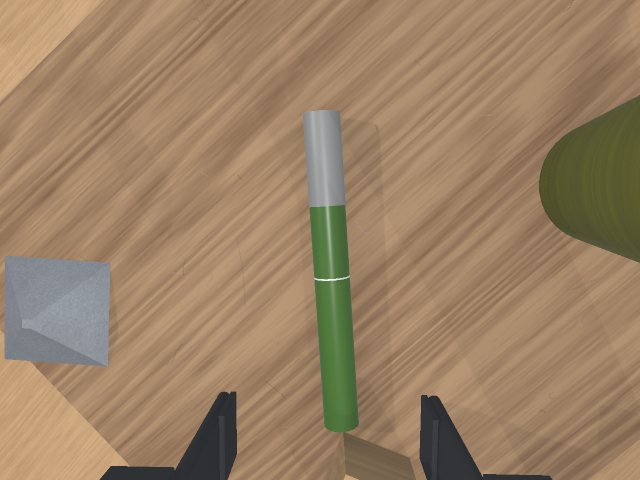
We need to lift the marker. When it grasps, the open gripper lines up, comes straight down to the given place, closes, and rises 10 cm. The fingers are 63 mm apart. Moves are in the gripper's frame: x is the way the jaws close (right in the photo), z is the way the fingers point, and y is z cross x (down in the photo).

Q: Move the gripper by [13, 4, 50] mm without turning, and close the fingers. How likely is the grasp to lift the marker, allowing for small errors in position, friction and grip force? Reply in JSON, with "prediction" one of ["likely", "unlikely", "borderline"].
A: {"prediction": "borderline"}

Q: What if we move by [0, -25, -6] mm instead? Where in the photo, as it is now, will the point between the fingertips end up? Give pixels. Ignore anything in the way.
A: [328, 360]

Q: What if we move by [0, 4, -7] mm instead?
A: [327, 447]
